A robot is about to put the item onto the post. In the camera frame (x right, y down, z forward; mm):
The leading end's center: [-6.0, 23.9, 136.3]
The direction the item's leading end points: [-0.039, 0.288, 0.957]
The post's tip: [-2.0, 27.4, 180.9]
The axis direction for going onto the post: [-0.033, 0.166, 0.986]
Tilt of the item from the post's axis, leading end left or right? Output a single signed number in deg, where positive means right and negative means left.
-0.4
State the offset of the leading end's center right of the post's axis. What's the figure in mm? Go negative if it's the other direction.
-5.4
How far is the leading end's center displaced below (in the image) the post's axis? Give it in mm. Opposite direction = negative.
+3.9
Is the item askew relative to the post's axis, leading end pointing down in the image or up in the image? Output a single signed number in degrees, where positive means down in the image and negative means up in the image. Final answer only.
+7.2
